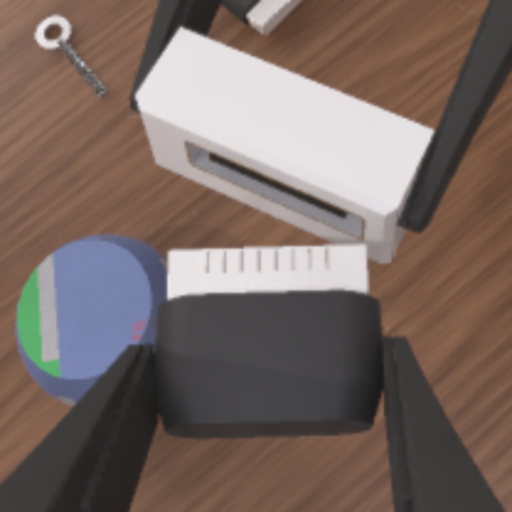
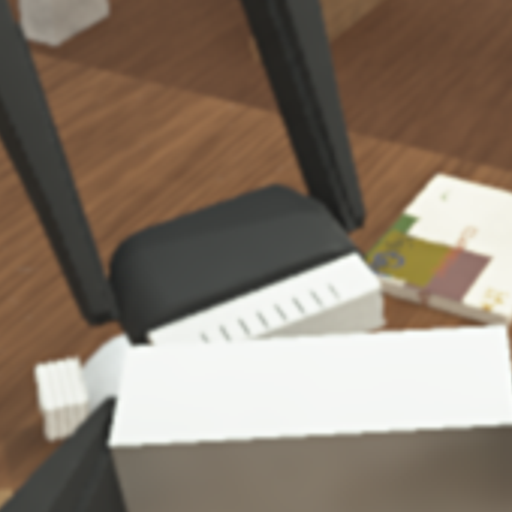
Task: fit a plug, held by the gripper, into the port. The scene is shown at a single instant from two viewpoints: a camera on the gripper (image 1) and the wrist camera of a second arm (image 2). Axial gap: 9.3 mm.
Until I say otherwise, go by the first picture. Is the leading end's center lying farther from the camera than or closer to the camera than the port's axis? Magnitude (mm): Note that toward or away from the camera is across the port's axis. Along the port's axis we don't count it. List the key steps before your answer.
The first picture: leading end at (269, 255), port at (273, 190)
The second picture: leading end at (281, 347), port at (305, 385)
Let g be the gap along the axis, d the offset away from the first picture's camera, and s the offset to the right in the first picture
s ≈ 4.3 mm
In the first picture it looks 9.3 mm out along the axis: 0.93 g + 0.36 d = 9.3
In the second picture it looks 4.8 mm out along the axis: 0.75 g - 0.62 d - 0.23 s = 4.8
Solving: g = 9.3 mm, d = 1.9 mm
=> Farther, 1.9 mm
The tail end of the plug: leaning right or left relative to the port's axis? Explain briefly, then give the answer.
Leading end at (269, 255)
20 mm back along its center line: (268, 382)
If it were straight, that would be at (208, 368)
The difference has a component of 59.6 px right
At about 6.66 px/mm, that's 59.6 / 6.66 = 8.9 mm
Its tail end leans asin(8.9 / 20) = 26° that way, so its leading end points left
=> Right
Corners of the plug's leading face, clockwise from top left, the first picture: (169, 249), (366, 243), (366, 260), (176, 266)
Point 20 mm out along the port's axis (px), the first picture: (214, 297)
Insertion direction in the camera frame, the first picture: [0.43, -0.77, 0.48]
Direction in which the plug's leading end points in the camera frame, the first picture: [-0.02, -0.87, 0.50]
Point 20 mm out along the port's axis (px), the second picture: (309, 274)
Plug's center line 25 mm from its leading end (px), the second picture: (212, 244)
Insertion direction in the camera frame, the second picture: [0.03, 0.58, -0.82]
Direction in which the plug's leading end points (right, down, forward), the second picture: [0.47, 0.45, -0.76]
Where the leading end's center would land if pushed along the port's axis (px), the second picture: (277, 401)
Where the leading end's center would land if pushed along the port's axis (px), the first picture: (295, 206)
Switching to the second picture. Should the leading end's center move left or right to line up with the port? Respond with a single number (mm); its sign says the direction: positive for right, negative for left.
+3.4
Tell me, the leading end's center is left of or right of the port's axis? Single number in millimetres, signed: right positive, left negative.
-3.4
